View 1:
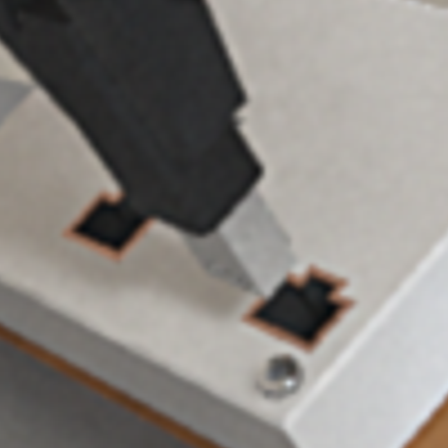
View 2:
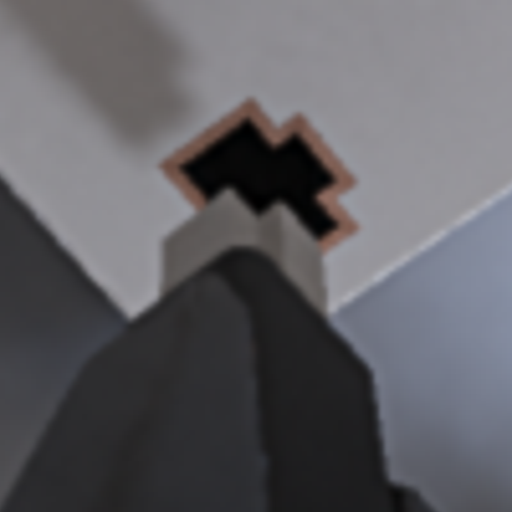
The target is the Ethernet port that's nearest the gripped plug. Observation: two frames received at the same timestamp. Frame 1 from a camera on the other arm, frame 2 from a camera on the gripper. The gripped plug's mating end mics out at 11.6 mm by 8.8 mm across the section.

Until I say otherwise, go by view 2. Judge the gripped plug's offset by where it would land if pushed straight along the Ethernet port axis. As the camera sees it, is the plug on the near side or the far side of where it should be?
the far side
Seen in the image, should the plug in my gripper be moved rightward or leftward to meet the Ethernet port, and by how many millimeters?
Rightward, 1.5 mm
